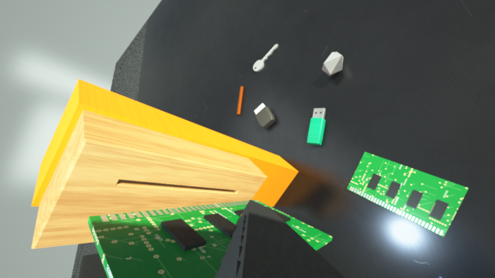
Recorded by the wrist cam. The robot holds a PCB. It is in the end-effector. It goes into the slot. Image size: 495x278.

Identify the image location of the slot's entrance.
(192, 188)
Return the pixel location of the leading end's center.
(200, 207)
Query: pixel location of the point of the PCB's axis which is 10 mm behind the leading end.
(216, 218)
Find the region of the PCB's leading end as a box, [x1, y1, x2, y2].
[93, 199, 254, 221]
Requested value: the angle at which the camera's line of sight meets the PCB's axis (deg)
43
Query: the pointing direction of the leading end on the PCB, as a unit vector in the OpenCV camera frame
[-0.72, -0.15, 0.68]
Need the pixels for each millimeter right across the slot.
2.1
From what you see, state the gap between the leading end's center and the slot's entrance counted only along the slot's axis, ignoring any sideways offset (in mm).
22
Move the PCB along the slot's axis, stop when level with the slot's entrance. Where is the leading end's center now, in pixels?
(179, 171)
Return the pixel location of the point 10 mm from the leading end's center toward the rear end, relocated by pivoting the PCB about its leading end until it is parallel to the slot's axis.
(211, 228)
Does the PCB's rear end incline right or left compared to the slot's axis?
Right
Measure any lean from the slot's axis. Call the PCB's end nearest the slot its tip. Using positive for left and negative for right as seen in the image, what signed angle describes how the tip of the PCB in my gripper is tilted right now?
16°
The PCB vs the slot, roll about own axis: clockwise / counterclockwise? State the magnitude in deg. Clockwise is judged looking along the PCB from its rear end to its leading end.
6 degrees counterclockwise
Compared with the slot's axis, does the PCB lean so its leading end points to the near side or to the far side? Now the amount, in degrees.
15 degrees to the far side
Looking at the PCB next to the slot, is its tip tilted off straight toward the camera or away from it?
Its tip is tilted off away from the camera.
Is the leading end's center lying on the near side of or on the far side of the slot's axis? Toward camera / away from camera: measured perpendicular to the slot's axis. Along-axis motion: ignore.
Near side
